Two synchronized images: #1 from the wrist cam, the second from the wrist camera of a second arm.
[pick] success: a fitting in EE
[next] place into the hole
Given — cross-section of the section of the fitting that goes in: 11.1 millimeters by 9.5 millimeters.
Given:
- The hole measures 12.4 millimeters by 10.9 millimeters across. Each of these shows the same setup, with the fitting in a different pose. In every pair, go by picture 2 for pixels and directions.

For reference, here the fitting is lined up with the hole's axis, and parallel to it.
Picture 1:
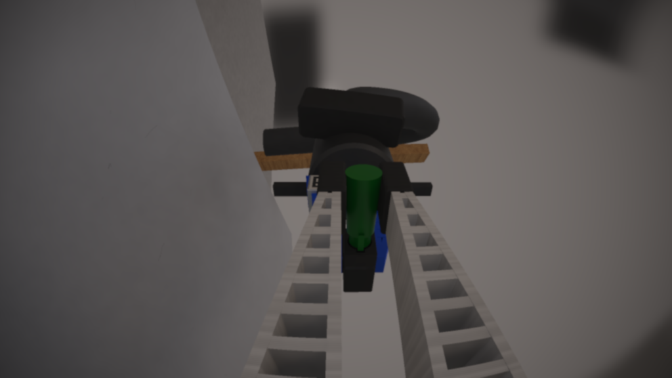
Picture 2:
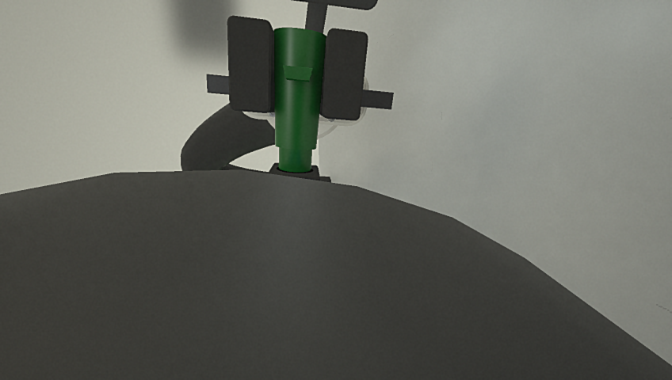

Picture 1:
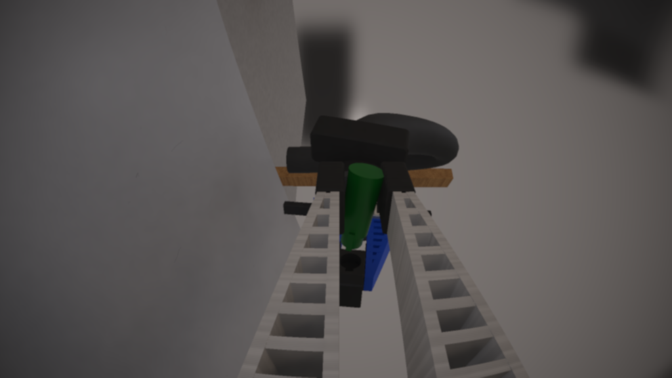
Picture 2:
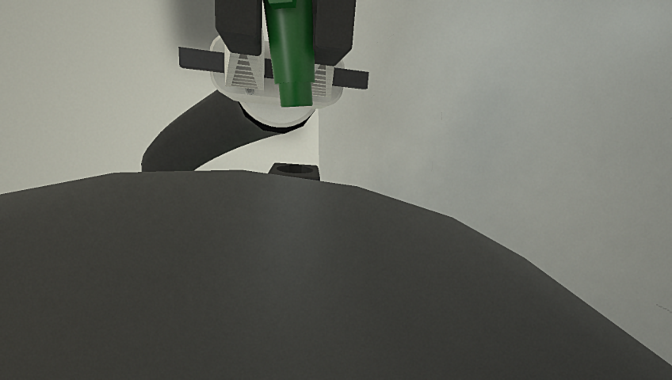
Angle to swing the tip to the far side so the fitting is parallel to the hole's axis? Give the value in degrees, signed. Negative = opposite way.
0
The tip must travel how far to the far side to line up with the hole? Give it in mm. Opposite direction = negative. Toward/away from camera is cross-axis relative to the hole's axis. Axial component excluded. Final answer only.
-5.8
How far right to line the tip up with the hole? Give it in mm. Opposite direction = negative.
0.2
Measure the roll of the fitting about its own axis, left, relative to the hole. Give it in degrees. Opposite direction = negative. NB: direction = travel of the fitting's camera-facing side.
9
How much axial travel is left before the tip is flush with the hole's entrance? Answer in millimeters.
17.7 mm

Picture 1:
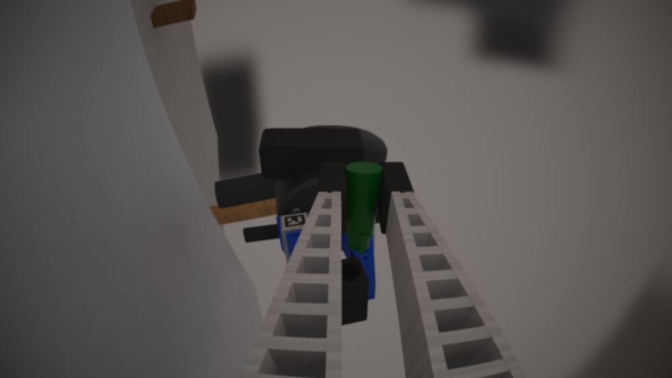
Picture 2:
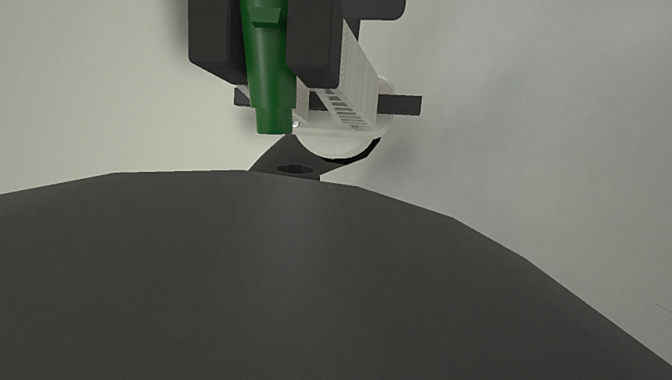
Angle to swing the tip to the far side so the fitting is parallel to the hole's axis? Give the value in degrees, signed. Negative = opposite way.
1
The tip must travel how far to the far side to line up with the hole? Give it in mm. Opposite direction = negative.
3.4
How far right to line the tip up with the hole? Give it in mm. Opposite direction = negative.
5.8
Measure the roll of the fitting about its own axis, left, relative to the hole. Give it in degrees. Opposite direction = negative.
0
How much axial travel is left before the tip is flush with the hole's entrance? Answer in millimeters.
10.4 mm
